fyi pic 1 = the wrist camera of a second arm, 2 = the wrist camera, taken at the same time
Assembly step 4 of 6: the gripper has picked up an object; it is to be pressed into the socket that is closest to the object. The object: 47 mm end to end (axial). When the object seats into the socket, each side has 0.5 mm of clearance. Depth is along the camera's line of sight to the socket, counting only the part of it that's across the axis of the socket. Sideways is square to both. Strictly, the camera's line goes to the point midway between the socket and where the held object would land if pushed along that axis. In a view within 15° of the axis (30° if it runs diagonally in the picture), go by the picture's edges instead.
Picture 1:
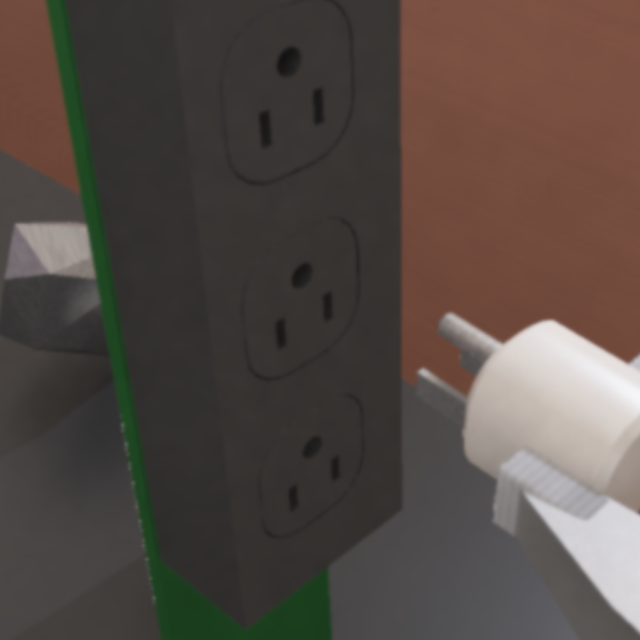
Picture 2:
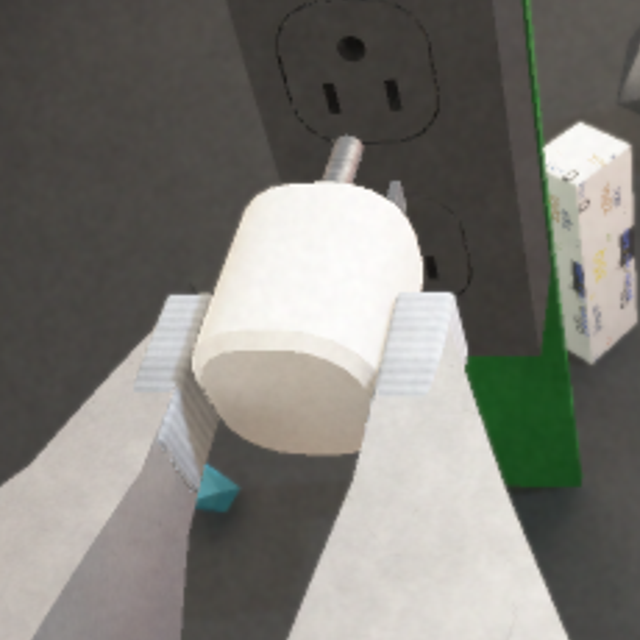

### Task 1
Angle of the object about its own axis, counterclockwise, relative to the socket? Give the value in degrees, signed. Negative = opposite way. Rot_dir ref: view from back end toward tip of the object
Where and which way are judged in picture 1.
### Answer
0
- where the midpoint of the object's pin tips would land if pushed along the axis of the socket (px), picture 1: (332, 283)

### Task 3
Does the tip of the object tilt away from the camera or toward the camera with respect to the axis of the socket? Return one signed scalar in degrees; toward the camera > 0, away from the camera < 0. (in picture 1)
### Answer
+3
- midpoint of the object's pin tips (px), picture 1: (442, 346)

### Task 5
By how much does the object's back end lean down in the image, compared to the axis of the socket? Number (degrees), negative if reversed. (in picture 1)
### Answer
+2
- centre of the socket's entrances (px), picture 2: (357, 75)

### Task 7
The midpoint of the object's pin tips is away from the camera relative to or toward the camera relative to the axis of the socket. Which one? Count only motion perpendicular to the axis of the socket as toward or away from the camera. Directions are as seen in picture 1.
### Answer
away

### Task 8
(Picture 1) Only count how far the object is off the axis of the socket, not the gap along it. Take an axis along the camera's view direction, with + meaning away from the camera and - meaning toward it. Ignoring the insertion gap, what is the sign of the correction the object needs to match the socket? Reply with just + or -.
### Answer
-
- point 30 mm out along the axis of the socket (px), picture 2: (314, 171)
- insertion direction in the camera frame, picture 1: [-0.77, -0.40, 0.49]
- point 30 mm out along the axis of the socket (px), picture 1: (411, 364)
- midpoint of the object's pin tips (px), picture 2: (357, 171)
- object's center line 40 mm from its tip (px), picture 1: (608, 451)
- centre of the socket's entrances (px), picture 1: (303, 299)
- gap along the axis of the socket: 30.6 mm
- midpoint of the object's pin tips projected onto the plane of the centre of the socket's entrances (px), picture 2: (396, 72)
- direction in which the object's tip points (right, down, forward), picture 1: [-0.77, -0.45, 0.45]

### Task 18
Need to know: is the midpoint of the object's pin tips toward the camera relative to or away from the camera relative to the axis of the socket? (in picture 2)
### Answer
toward

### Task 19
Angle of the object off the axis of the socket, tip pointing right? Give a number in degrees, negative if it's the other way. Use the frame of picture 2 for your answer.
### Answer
-2

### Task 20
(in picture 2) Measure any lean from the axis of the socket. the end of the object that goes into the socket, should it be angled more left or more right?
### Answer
right
